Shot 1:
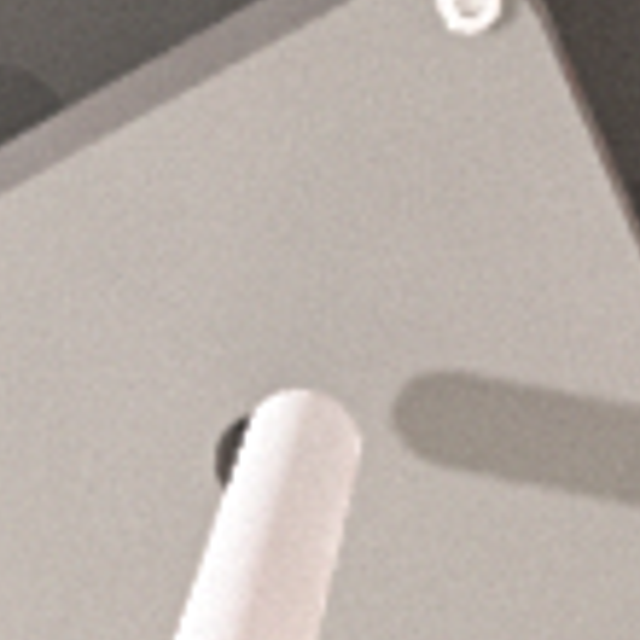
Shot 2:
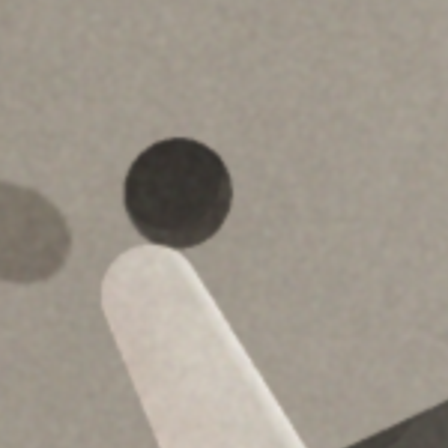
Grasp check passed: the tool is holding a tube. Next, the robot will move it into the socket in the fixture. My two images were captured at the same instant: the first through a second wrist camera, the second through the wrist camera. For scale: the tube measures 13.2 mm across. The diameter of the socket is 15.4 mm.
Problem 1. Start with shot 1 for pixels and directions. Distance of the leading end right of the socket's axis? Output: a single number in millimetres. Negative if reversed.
3.5

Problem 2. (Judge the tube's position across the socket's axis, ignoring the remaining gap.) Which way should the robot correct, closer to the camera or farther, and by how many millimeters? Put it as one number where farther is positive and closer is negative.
+11.5 mm

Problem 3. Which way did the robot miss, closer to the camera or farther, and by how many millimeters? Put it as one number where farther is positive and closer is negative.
-11.5 mm

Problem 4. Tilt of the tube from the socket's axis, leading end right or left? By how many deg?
Right, 6.1°

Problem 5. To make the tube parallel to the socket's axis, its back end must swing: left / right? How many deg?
Right, 6.1°

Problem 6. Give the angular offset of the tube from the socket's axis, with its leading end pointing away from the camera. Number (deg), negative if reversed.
4.4

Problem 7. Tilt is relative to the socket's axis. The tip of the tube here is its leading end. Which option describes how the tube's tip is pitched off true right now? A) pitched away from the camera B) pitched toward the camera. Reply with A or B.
A

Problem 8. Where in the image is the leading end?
(304, 443)

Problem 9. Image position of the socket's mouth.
(274, 464)

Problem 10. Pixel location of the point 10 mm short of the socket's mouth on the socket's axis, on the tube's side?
(271, 507)

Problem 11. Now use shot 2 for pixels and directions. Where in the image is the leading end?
(149, 293)

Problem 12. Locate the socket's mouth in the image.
(177, 194)

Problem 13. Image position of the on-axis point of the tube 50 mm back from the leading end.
(221, 433)

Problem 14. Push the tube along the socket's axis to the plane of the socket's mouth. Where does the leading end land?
(143, 272)

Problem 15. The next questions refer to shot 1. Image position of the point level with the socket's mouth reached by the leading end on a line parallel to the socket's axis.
(306, 385)

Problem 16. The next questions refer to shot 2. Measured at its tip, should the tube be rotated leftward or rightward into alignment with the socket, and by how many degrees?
Rightward, 5.6°

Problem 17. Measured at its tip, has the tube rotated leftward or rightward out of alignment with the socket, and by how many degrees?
Leftward, 5.6°
